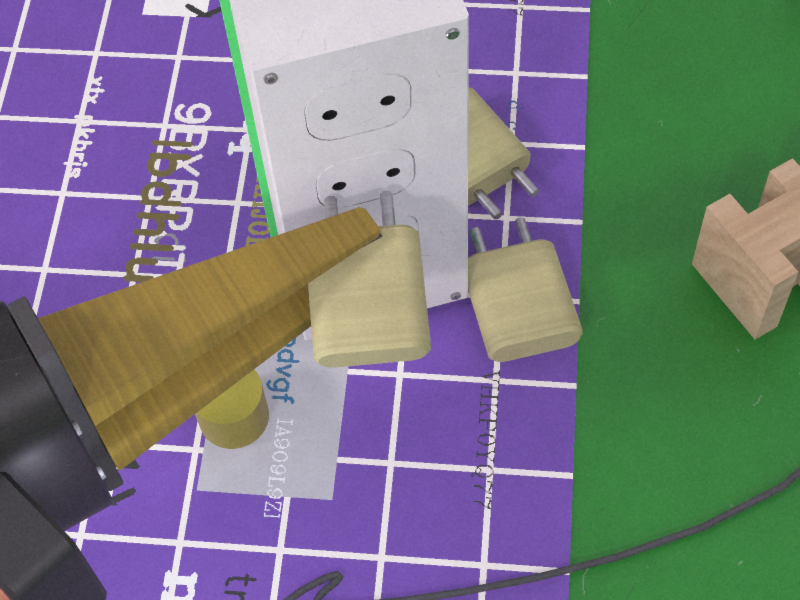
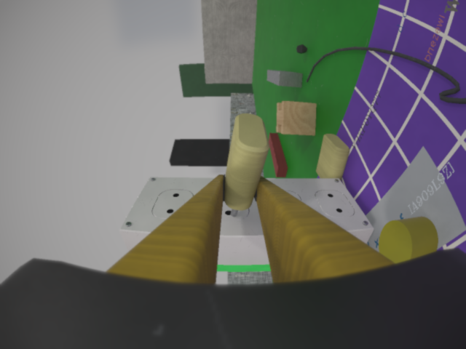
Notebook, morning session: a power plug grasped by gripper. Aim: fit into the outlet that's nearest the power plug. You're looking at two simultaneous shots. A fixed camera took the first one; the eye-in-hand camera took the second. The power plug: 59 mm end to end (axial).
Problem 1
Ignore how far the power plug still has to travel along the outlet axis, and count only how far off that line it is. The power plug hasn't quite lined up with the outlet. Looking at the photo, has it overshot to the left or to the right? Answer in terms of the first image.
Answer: It has overshot to the left.
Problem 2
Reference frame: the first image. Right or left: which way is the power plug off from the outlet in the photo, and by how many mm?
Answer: Left, 4 mm
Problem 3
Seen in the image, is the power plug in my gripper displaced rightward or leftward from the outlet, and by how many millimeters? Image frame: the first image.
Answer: Leftward, 4 mm
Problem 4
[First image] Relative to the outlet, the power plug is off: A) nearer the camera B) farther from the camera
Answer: B
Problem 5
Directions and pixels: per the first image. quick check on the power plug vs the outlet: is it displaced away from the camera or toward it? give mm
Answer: away from the camera, 3 mm
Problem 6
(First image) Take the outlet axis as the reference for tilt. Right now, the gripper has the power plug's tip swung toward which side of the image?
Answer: Right
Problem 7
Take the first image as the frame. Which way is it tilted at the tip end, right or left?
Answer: right
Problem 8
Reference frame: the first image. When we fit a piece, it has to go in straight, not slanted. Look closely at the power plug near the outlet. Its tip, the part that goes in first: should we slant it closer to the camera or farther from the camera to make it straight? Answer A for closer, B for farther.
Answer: B
